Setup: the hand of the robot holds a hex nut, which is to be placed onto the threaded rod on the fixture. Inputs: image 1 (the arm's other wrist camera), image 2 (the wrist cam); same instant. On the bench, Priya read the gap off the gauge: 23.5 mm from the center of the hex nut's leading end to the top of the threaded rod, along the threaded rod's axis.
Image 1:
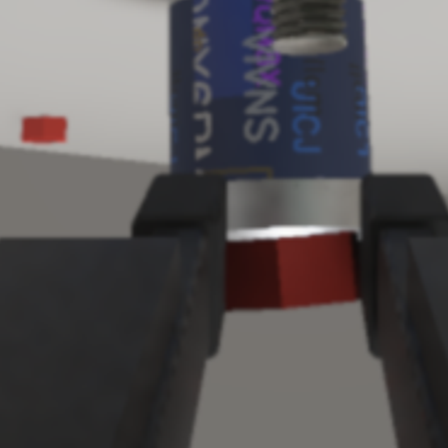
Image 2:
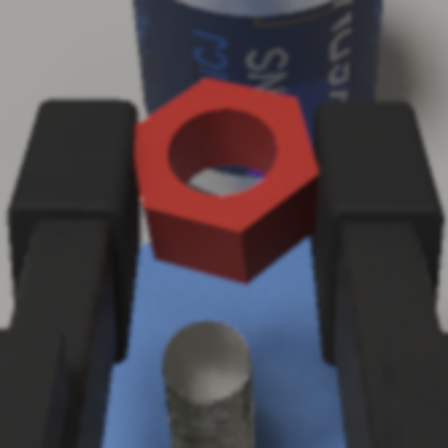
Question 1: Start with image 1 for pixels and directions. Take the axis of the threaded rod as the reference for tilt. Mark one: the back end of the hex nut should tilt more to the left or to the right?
left
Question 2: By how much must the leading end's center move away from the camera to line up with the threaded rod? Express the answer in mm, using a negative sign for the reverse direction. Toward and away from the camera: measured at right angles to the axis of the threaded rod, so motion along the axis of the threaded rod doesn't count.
-2.5
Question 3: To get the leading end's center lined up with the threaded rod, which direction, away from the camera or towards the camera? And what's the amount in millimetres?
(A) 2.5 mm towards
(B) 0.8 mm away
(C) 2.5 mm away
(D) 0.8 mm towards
A
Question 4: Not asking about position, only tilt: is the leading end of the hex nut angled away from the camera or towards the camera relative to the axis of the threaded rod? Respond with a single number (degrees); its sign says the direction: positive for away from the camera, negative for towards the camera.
0
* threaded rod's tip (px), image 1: (309, 48)
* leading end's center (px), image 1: (290, 235)
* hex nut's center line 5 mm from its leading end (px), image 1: (294, 275)
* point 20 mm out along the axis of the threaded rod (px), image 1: (315, 206)
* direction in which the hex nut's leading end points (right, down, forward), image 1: [-0.08, -0.98, 0.20]
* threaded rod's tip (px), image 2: (206, 358)
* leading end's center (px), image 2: (229, 206)
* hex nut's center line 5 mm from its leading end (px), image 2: (225, 174)
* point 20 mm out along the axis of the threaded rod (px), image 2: (197, 250)
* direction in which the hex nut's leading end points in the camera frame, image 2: [0.08, 0.75, 0.66]
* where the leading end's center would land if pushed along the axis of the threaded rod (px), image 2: (235, 336)
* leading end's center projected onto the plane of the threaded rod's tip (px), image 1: (284, 52)
